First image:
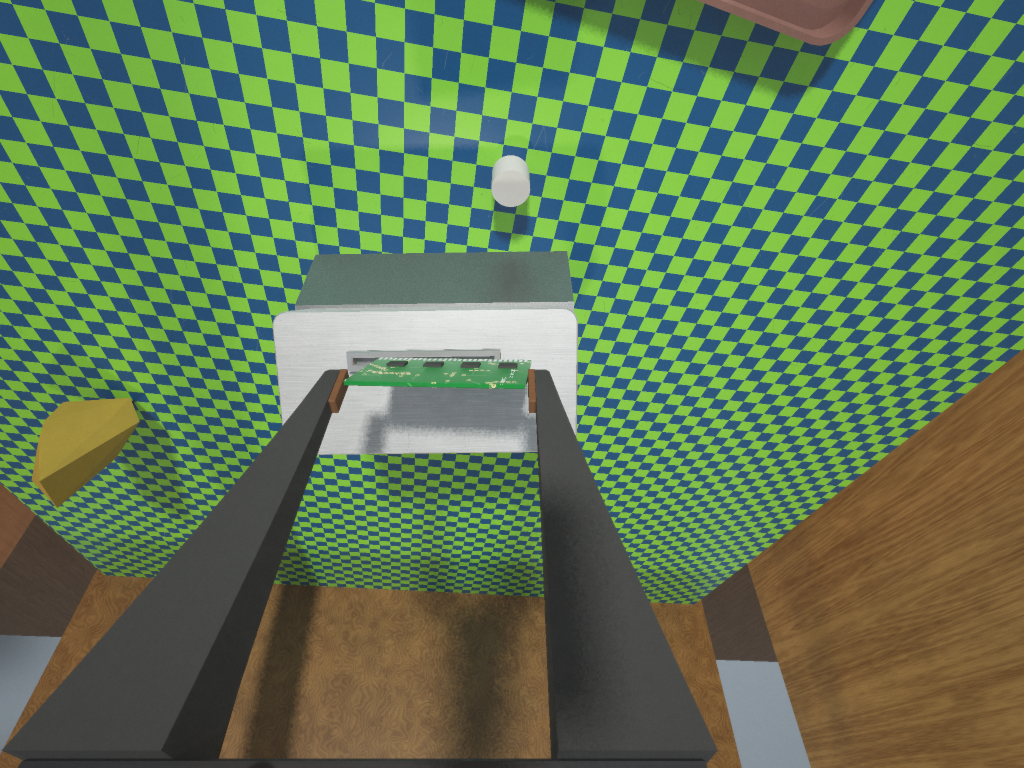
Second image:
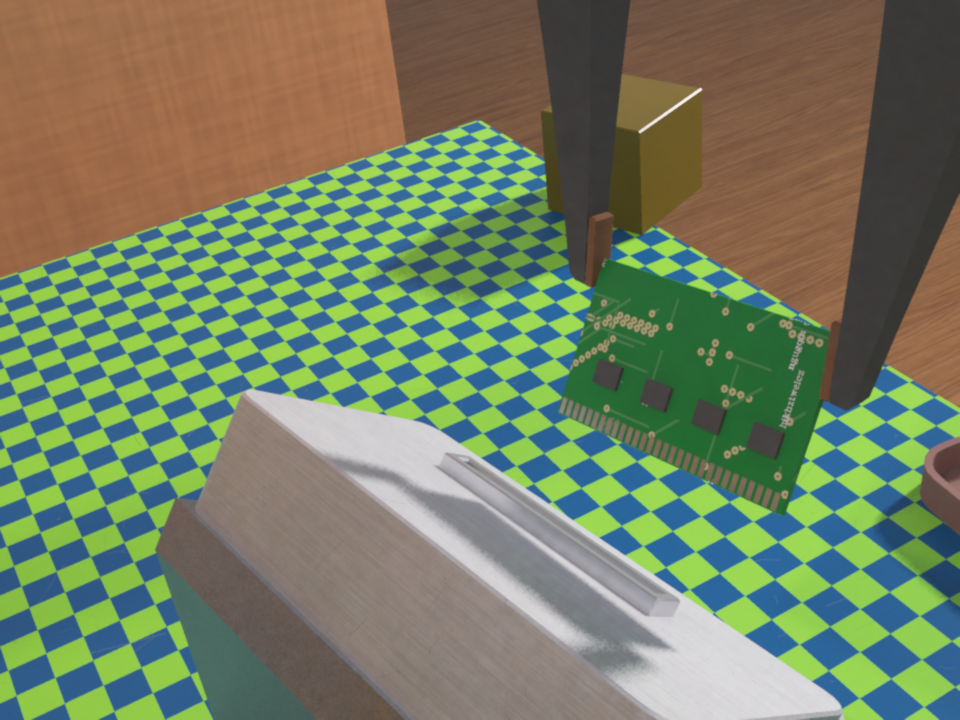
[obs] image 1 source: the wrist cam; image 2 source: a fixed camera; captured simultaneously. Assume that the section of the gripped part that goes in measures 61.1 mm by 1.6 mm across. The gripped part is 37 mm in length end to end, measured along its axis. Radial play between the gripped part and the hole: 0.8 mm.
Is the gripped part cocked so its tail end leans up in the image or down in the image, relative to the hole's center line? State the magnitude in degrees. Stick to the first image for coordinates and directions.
Down, 5 deg
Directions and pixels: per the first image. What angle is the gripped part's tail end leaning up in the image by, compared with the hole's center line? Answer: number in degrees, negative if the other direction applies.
-5
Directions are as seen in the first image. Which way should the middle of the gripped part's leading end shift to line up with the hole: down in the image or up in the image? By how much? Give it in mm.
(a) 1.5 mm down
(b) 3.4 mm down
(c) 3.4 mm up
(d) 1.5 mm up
b
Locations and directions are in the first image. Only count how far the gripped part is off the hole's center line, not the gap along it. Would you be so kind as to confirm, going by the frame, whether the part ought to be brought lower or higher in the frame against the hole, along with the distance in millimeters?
Lower, 3.4 mm
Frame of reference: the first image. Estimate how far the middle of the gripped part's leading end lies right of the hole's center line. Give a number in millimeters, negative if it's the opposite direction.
+16.6
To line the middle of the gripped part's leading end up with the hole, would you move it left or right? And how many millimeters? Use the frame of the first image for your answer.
Left, 16.6 mm
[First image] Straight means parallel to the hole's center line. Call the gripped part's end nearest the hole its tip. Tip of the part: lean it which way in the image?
Left
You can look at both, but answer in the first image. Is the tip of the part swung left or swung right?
It's swung right.
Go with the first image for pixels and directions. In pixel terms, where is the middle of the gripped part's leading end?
(454, 360)
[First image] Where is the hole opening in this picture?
(423, 360)
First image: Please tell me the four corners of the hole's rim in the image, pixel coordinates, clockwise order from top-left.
(352, 358), (493, 356), (493, 363), (353, 365)
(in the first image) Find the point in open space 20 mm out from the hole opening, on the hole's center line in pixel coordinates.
(415, 367)
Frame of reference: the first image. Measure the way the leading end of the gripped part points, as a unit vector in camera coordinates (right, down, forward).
[0.09, -0.26, 0.96]
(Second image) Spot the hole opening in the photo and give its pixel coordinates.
(554, 520)
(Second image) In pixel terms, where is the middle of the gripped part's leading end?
(661, 460)
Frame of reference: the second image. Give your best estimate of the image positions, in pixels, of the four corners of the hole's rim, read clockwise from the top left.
(460, 458), (469, 459), (663, 592), (655, 592)
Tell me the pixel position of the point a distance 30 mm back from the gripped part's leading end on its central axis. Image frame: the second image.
(705, 324)
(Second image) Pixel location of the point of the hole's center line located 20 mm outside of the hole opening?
(591, 439)
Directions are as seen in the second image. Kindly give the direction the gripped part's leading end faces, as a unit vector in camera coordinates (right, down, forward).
[-0.28, 0.95, 0.14]
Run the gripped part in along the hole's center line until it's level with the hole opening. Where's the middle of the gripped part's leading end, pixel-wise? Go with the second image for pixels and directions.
(616, 557)
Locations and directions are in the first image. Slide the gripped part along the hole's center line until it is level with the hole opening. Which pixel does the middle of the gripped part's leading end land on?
(460, 353)
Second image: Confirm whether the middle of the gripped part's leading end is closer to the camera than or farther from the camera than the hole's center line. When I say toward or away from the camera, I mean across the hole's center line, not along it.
Closer
